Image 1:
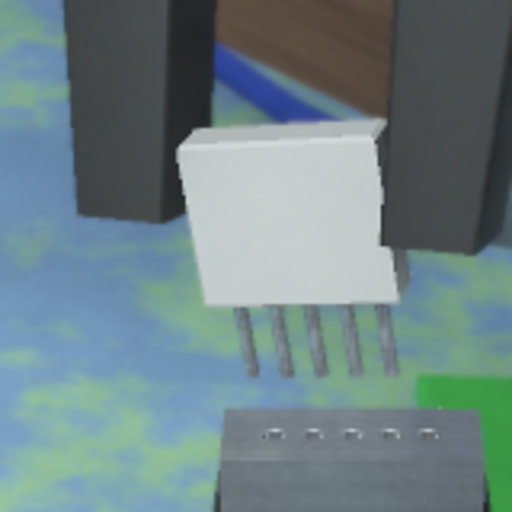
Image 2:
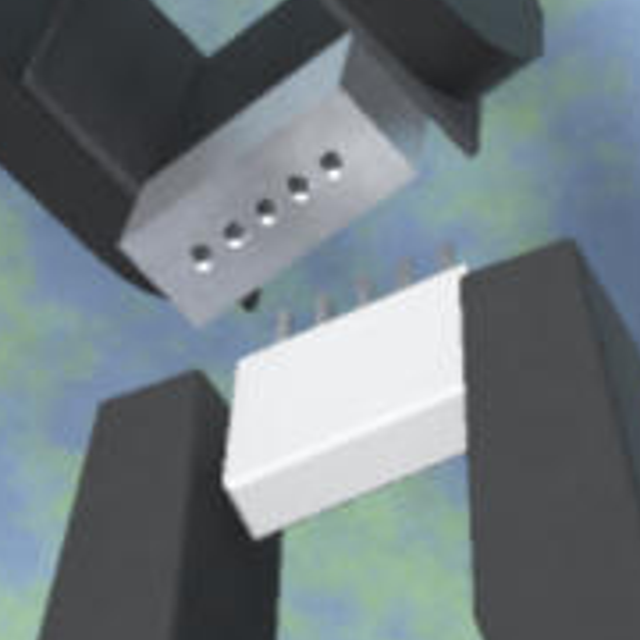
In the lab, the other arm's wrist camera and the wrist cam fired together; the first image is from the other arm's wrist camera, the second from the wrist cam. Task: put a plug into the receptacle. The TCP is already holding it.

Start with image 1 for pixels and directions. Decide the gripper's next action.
Swing the plug's tail end 8.0° to the right, pivoting on its leading end. Twist it 14.9° anticlockwise, as seen from its tail end. Shift the plug 2 mm to the right and 7 mm nearer to the camera. Then slide it straight in.
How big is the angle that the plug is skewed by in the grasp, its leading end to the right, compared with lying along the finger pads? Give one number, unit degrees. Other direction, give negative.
7.9
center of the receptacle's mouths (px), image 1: (351, 434)
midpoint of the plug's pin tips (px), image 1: (321, 375)
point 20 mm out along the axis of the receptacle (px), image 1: (349, 152)
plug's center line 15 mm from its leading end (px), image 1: (287, 175)
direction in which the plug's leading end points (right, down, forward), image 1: [0.18, 0.91, 0.38]
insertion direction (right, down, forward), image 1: [0.04, 0.91, 0.41]
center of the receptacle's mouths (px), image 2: (265, 210)
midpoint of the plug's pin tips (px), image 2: (365, 283)
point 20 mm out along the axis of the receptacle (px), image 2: (198, 424)
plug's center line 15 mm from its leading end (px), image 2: (365, 427)
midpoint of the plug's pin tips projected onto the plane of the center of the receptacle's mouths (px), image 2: (367, 274)
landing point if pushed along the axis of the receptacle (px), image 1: (321, 386)
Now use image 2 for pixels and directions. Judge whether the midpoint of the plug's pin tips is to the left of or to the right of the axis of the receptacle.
right
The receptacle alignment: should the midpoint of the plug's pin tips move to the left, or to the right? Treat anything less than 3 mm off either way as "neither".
left
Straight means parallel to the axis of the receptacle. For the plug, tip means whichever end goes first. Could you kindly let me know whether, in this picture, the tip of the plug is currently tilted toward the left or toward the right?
The tip is tilted toward the left.
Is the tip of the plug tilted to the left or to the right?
The tip is tilted to the left.
